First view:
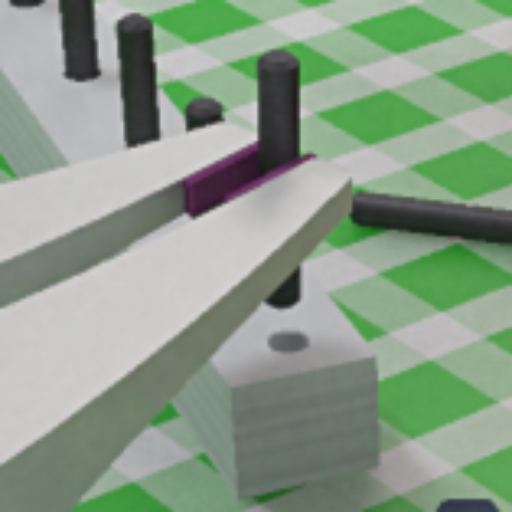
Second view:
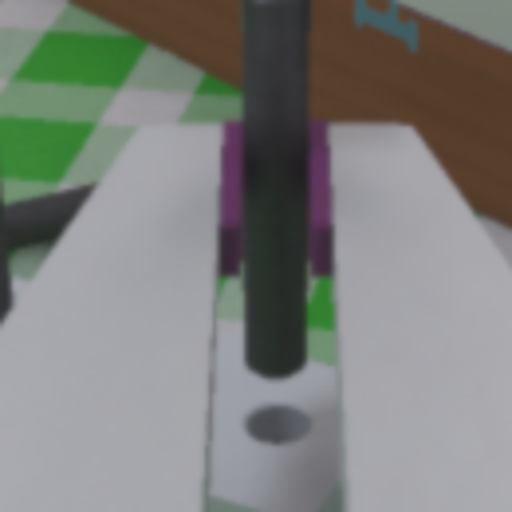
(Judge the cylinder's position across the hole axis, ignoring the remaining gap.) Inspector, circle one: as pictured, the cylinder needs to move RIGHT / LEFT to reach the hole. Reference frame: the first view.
Right
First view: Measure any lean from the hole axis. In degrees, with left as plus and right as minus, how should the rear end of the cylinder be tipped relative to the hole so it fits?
+2°
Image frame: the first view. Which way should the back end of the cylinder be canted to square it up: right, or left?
It should be canted left.
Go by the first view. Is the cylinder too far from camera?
No
